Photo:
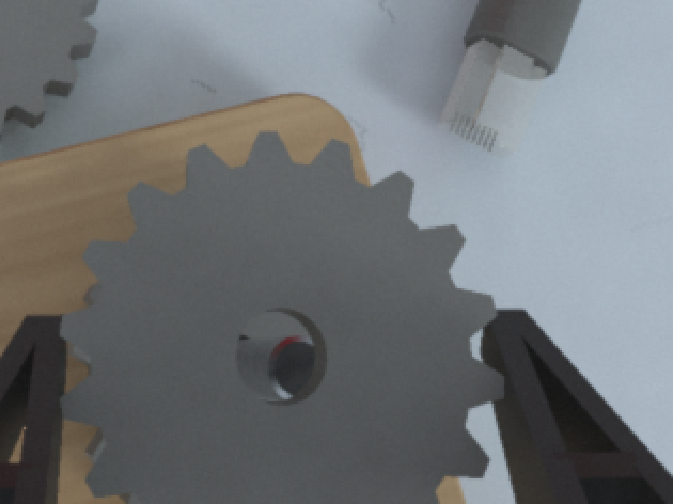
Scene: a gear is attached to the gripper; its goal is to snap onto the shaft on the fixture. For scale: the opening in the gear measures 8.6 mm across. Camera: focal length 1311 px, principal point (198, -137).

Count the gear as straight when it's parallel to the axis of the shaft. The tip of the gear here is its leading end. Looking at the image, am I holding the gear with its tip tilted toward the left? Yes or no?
No
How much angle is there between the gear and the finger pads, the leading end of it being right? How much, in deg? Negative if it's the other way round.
0
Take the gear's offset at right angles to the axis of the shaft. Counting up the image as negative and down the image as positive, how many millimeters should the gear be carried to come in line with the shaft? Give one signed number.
+1.3 mm
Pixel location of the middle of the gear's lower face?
(272, 355)
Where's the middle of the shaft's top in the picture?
(299, 368)
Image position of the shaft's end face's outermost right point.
(324, 368)
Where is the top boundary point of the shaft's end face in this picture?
(298, 341)
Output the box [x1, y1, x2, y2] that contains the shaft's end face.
[274, 341, 324, 396]
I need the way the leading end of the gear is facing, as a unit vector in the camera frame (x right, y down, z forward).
[-0.02, 0.35, 0.94]
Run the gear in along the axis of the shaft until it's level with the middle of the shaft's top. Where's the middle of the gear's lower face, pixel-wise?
(264, 355)
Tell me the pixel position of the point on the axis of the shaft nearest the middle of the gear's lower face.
(308, 369)
